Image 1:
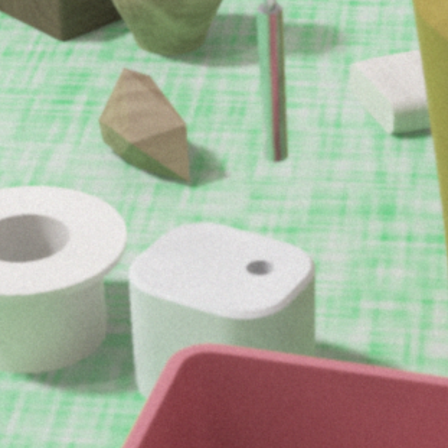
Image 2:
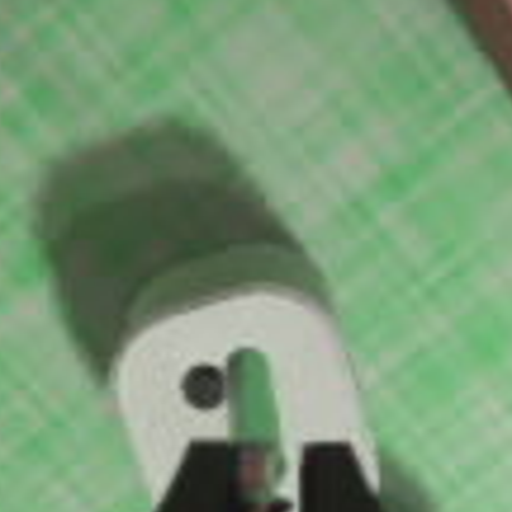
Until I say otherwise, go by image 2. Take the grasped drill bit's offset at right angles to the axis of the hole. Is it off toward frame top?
Yes

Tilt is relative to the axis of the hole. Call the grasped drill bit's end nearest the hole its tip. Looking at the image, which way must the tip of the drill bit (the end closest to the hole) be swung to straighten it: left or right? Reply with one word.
right

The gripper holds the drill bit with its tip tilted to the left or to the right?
The tip is tilted to the left.

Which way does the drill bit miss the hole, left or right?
right

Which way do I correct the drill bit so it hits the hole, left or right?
left
